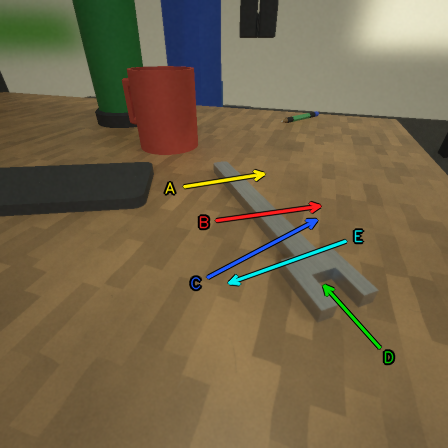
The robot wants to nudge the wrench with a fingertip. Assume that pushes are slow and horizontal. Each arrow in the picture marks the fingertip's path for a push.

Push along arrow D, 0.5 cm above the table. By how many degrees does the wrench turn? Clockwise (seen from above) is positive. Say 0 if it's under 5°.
0
